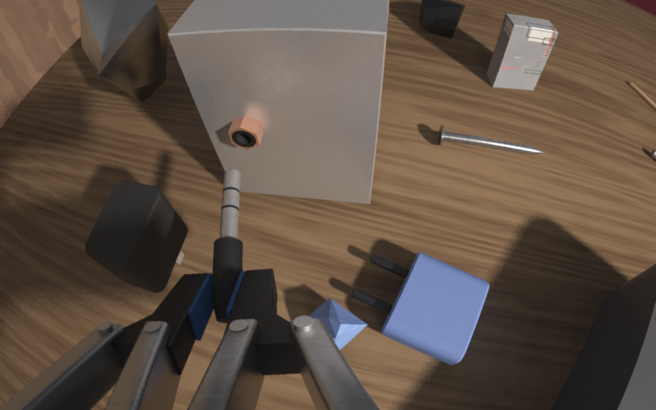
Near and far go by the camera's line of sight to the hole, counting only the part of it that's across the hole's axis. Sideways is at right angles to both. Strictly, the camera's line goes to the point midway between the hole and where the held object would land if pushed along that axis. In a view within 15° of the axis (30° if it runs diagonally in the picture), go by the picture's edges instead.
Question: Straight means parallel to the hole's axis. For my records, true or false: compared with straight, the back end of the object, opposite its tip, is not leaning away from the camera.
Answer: True

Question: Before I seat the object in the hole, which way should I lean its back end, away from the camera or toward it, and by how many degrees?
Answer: Away from the camera, by 6 degrees.

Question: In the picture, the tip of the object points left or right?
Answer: left

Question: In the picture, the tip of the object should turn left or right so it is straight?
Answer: right

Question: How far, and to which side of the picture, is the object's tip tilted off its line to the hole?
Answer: 12° to the left
